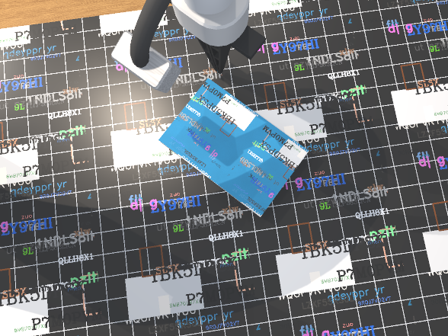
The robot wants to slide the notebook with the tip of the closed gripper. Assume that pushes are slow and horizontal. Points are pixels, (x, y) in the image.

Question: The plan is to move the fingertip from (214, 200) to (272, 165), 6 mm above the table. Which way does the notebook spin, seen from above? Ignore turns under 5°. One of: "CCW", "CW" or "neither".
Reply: CCW

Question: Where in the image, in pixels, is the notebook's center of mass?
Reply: (233, 146)
